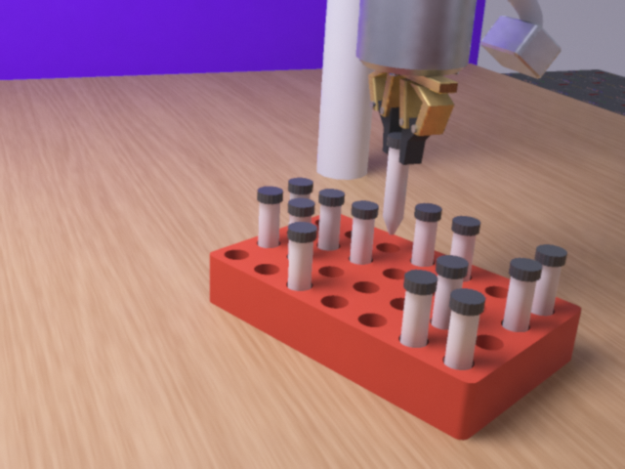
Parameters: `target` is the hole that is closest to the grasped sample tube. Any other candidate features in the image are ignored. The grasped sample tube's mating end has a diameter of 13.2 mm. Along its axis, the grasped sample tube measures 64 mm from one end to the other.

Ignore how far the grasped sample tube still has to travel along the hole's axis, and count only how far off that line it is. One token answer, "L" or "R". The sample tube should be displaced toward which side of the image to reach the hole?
L
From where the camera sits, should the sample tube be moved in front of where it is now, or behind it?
behind
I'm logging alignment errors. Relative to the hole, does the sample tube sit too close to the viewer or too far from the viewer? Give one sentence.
It sits too close to the viewer.
